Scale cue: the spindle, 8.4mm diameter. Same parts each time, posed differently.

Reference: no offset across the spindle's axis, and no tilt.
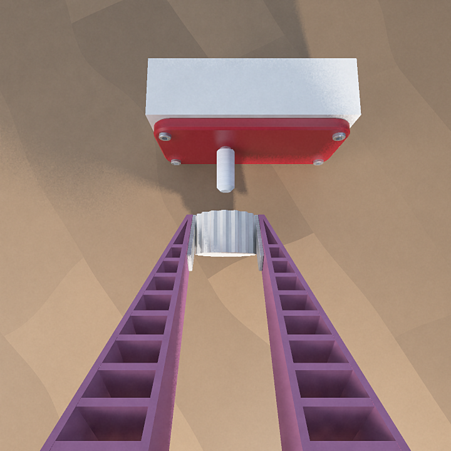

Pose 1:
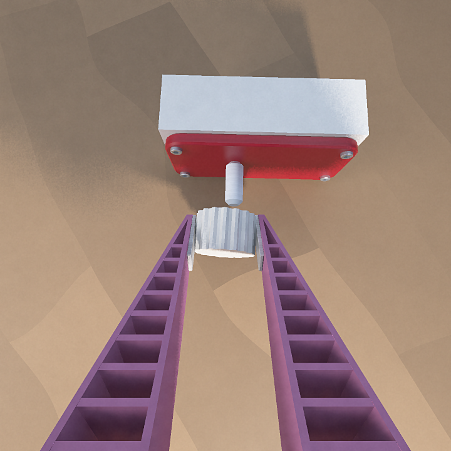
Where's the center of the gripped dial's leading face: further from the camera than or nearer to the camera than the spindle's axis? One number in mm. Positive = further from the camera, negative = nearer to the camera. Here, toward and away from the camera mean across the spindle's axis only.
-3.1
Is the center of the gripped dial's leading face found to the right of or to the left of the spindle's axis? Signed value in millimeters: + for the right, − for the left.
-3.2
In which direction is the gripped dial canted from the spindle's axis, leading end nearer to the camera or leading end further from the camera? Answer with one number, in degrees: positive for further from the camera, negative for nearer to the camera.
+2
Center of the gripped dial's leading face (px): (226, 215)
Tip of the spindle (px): (233, 205)
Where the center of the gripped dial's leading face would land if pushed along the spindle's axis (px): (227, 203)
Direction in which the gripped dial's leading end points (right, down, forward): [0.07, -0.97, 0.23]

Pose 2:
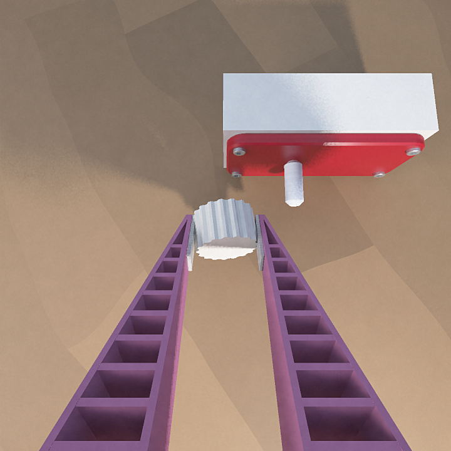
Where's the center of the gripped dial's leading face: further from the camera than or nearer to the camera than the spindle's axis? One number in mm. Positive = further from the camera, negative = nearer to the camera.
-4.1
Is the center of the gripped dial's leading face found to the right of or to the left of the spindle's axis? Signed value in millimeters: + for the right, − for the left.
-33.2
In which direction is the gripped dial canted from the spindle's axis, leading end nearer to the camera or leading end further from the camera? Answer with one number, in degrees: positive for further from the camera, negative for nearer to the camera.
+15
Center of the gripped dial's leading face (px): (223, 213)
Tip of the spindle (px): (294, 205)
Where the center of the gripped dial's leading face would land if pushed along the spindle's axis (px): (223, 205)
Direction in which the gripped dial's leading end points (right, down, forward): [-0.12, -0.90, 0.42]

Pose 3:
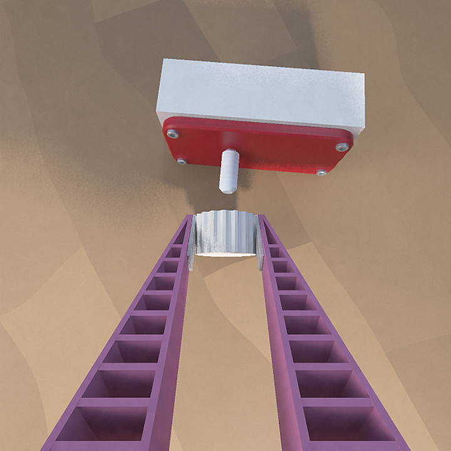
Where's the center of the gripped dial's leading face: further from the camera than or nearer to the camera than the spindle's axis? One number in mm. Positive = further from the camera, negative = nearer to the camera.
-2.2
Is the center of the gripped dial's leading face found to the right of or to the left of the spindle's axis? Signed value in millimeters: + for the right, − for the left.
+0.1
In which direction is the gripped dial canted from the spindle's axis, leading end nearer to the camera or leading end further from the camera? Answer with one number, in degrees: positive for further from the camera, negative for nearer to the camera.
-2
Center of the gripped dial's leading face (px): (225, 216)
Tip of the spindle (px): (227, 192)
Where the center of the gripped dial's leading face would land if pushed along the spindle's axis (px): (227, 190)
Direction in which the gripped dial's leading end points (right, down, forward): [0.00, -0.99, 0.17]

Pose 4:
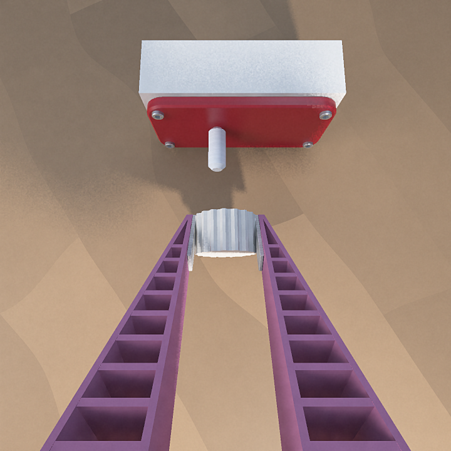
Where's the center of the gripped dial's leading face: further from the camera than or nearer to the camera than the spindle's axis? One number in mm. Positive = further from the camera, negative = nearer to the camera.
-2.0
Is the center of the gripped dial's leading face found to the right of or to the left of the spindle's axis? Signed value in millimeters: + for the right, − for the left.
+4.0
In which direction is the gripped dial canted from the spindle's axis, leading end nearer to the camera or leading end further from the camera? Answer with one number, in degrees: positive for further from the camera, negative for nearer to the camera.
+1
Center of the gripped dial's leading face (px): (225, 216)
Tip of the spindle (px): (216, 169)
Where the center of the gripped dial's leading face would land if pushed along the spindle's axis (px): (225, 168)
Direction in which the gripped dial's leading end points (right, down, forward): [-0.02, -0.98, 0.20]

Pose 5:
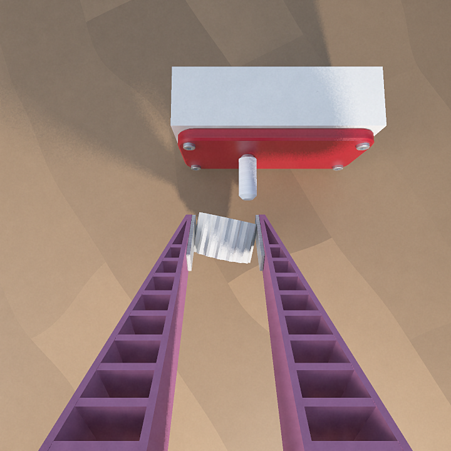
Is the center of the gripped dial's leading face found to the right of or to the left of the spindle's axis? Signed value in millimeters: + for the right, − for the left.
-8.9
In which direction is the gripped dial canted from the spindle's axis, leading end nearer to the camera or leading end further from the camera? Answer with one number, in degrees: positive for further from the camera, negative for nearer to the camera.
-7
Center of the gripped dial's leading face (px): (228, 218)
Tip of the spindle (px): (247, 199)
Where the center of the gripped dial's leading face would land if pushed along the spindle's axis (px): (228, 198)
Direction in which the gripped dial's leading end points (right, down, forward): [0.21, -0.98, -0.01]

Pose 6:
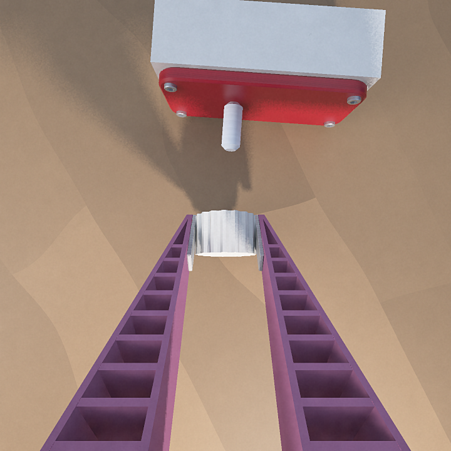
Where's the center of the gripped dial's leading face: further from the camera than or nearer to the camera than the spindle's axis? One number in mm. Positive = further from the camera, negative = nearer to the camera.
+1.3
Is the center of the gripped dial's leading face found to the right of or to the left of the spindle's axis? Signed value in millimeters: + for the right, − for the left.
0.0
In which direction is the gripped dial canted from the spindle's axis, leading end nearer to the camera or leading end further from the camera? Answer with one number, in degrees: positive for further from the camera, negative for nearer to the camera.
+10
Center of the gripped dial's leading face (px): (225, 216)
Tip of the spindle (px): (230, 150)
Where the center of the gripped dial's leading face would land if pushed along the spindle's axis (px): (230, 150)
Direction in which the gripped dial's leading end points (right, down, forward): [0.00, -0.99, 0.17]

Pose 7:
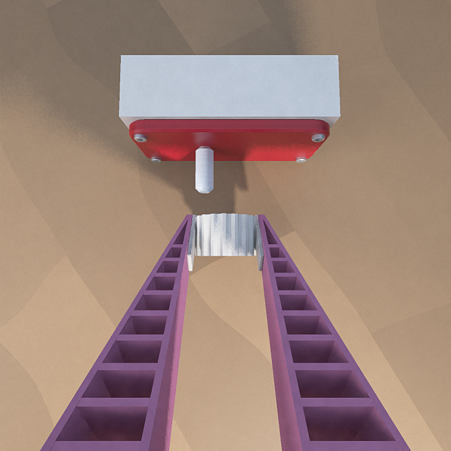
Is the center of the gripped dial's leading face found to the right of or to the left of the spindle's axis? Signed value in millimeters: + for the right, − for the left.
+9.8
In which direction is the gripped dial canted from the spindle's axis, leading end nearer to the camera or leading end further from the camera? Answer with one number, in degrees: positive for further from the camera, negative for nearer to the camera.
0
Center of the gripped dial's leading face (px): (225, 217)
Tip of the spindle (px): (204, 192)
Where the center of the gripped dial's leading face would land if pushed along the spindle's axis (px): (225, 192)
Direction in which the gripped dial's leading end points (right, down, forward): [0.00, -1.00, 0.09]
